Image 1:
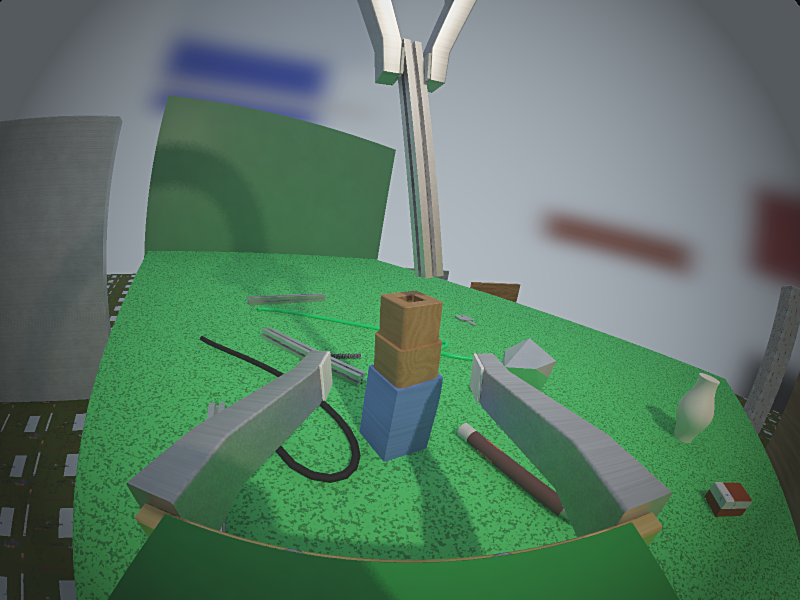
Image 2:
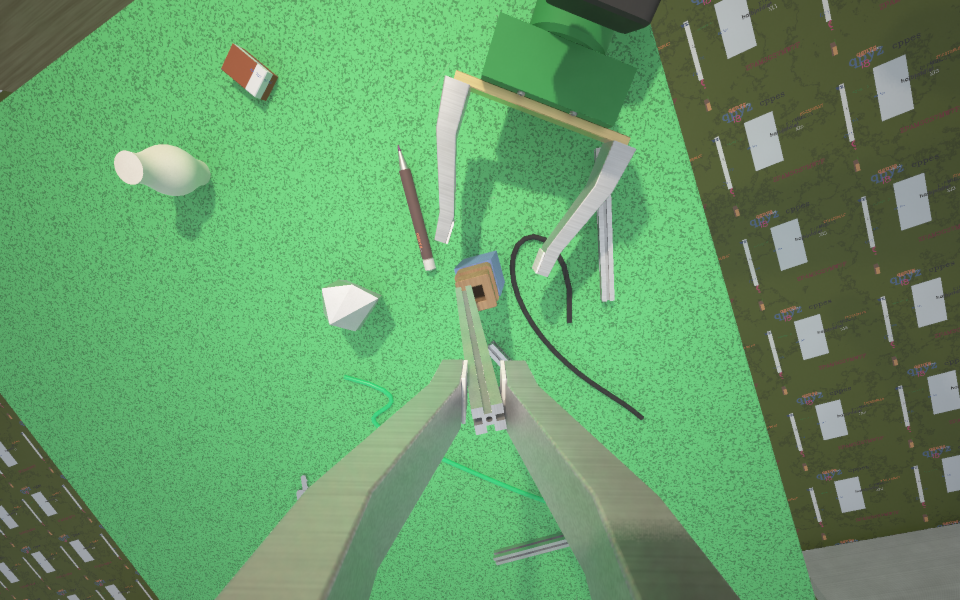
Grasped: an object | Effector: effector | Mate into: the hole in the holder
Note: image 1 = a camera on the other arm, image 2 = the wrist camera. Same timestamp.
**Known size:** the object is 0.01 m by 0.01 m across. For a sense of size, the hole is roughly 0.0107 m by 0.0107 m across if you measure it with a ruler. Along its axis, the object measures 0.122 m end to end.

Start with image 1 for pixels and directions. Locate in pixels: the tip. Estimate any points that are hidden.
(429,276)
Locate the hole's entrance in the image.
(411,298)
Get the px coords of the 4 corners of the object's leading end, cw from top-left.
(414,276), (432,273), (443,275), (425,278)
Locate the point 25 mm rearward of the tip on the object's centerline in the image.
(425,223)
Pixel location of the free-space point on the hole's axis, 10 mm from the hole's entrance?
(413,278)
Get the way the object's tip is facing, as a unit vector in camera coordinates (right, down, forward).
[0.08, 0.97, 0.24]
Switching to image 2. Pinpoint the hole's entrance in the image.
(476,294)
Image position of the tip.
(464,294)
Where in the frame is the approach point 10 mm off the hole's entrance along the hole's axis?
(475,298)
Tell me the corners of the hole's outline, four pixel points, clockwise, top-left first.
(466,289), (481,284), (486,300), (470,304)
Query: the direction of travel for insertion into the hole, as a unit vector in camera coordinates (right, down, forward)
[0.02, -0.24, 0.97]
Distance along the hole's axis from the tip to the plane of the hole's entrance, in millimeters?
11.7 mm
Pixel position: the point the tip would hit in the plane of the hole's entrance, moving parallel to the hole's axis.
(465,290)
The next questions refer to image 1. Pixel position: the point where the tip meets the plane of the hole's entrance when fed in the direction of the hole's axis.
(426,299)
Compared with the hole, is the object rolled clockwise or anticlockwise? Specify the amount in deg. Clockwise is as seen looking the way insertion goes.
6° clockwise
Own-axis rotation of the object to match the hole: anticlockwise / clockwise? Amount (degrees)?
6° anticlockwise
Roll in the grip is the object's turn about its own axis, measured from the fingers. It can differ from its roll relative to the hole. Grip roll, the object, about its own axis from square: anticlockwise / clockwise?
Anticlockwise
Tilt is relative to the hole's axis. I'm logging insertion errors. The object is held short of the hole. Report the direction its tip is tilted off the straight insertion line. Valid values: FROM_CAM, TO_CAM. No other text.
TO_CAM
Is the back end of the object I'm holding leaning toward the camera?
No.
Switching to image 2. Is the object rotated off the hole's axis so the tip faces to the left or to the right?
Left
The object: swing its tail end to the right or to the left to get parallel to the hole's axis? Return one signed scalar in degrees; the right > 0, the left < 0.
-7
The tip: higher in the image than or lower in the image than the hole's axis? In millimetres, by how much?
3.1 mm higher
